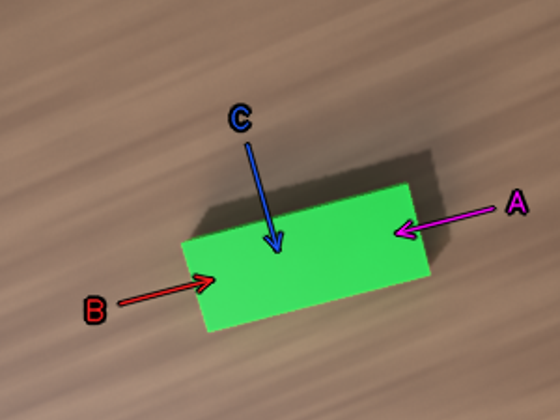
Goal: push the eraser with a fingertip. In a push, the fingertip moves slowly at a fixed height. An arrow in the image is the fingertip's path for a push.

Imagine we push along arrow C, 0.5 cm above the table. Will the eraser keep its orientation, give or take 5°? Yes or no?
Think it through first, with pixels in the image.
The push goes from [247, 144] to [277, 249].
In the image, it goes mostly down.
The center of mass is at [308, 256].
The push's line passes left of the center of mass.
Pushing down, left of the center of mass, turns it counterclockwise.
Answer: No
